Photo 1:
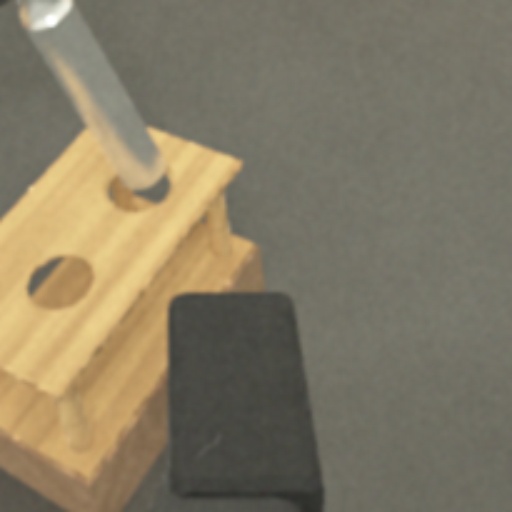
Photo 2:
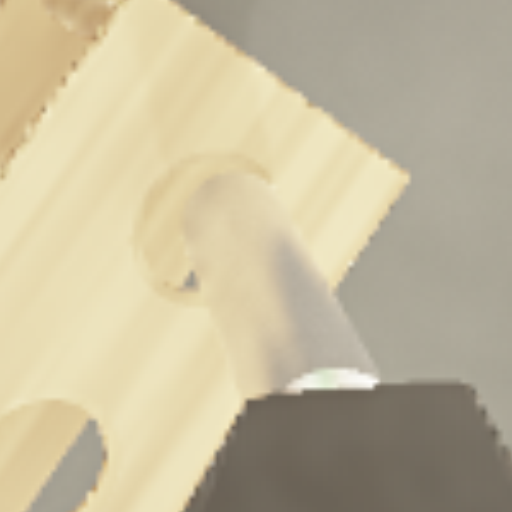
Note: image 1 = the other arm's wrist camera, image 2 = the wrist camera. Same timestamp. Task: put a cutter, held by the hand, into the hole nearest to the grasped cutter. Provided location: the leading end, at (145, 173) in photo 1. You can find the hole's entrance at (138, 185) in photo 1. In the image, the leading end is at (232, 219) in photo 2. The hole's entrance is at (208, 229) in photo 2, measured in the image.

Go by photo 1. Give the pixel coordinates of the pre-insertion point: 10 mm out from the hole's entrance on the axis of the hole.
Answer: (131, 152)
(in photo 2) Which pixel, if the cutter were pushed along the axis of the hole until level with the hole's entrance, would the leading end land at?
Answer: (225, 213)
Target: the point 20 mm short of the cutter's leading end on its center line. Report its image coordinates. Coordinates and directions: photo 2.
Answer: (265, 291)
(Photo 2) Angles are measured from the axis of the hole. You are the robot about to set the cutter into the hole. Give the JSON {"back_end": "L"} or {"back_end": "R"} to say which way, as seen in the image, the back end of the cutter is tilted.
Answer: {"back_end": "L"}
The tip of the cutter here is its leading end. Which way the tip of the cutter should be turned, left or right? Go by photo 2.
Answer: It should be turned to the left.
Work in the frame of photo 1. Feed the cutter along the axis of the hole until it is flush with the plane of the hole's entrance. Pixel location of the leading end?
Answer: (146, 179)
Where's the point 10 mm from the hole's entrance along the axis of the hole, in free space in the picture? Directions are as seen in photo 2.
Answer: (247, 261)
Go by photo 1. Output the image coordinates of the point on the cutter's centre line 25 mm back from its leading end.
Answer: (98, 96)
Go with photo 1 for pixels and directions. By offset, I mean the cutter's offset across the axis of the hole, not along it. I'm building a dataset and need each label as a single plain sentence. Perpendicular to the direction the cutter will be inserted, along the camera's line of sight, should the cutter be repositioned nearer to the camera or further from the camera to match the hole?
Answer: It should be repositioned nearer to the camera.
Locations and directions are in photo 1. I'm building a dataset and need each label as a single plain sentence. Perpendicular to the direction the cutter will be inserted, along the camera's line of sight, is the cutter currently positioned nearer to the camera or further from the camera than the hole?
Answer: It is positioned further from the camera.
